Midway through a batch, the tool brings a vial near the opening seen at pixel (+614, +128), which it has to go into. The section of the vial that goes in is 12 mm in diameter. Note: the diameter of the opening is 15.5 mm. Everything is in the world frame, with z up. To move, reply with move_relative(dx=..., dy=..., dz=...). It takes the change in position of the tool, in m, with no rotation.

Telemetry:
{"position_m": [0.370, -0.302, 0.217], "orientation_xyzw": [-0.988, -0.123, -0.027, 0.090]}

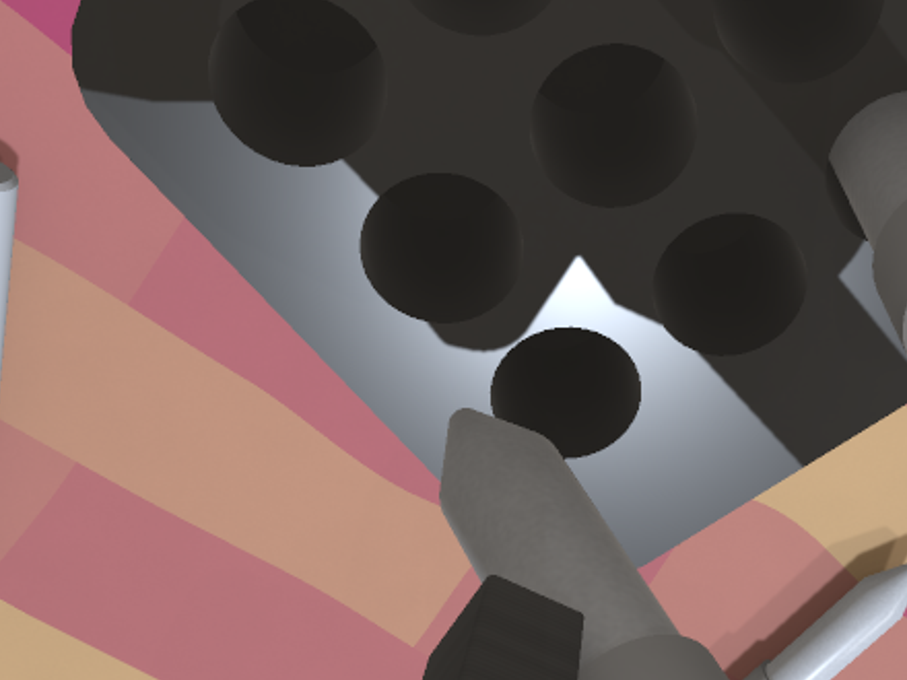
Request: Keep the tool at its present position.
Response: move_relative(dx=0.000, dy=0.000, dz=0.000)
